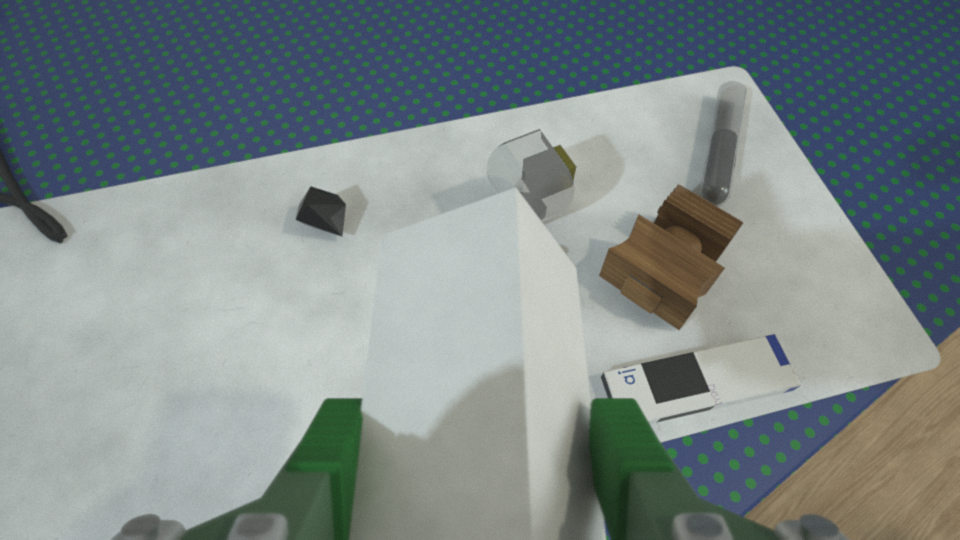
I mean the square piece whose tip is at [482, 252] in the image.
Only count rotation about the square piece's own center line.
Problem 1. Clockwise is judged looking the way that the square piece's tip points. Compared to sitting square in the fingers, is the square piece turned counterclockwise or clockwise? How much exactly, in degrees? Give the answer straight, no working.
counterclockwise, 29°
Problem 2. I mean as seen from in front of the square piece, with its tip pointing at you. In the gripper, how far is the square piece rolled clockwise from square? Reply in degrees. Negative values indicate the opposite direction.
29
